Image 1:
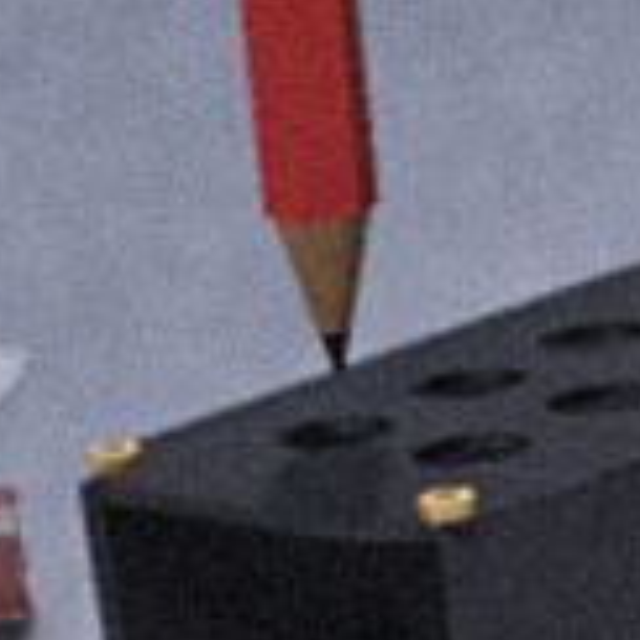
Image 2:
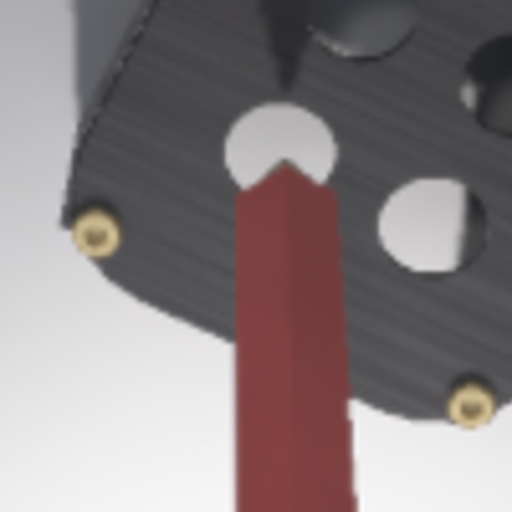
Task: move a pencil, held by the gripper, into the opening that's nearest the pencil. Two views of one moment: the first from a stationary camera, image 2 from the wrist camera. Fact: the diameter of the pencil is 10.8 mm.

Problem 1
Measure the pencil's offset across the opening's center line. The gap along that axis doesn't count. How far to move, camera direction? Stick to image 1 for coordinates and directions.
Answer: 1.3 mm toward the camera.
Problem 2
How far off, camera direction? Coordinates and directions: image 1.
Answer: 1.3 mm too far from the camera.
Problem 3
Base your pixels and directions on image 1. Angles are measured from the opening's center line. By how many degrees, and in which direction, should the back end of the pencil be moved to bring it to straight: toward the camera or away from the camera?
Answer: 2°, toward the camera
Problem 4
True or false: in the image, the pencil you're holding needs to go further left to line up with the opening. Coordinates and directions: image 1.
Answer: True
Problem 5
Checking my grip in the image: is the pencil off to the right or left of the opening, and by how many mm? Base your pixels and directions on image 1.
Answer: Right, 1.1 mm
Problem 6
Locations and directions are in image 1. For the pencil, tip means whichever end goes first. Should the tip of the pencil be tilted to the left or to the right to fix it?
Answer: The tip should be tilted to the right.
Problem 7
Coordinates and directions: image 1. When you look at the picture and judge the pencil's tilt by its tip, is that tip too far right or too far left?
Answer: The tip is too far left.
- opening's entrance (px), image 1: (335, 432)
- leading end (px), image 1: (339, 369)
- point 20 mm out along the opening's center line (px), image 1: (306, 220)
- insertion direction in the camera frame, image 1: [0.14, 0.93, 0.33]
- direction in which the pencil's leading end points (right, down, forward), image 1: [0.11, 0.95, 0.31]
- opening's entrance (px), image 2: (280, 156)
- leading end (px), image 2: (285, 162)
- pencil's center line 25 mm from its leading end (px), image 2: (287, 260)
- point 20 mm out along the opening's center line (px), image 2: (278, 238)
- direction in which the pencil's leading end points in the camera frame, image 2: [-0.02, -0.42, 0.91]
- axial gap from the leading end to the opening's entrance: 5.5 mm
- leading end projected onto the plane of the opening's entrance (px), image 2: (285, 141)
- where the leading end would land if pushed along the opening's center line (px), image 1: (346, 427)
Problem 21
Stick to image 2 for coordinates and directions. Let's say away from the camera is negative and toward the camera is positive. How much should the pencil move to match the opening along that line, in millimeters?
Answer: -1.6 mm
